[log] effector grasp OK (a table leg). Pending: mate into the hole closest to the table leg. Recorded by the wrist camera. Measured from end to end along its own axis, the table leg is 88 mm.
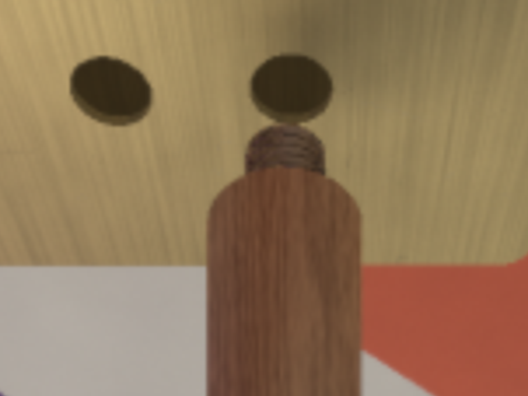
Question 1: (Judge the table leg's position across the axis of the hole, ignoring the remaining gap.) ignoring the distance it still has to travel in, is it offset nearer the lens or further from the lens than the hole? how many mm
further from the lens, 2.8 mm

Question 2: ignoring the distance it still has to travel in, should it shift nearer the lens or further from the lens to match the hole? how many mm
nearer the lens, 2.8 mm

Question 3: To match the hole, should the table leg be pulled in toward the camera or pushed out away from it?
Pulled in
